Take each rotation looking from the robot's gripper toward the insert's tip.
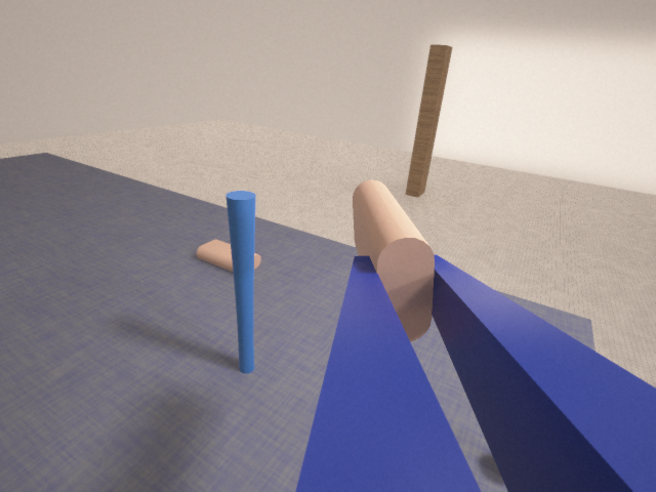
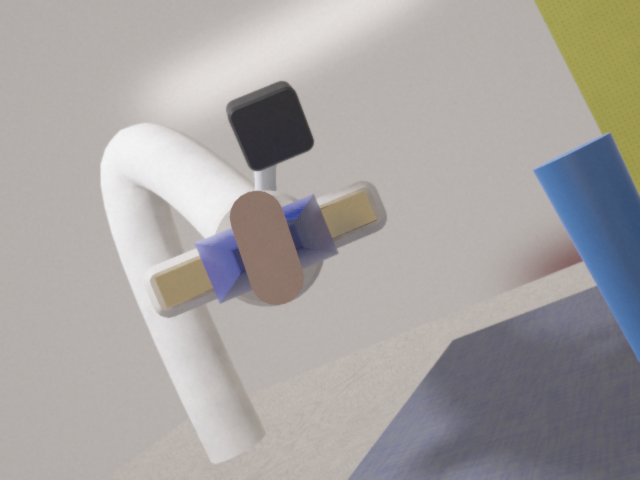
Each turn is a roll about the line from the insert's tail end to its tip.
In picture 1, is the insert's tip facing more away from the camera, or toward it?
Away
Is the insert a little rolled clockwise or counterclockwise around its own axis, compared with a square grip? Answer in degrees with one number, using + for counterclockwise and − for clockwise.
4
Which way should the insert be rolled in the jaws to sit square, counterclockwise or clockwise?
Clockwise
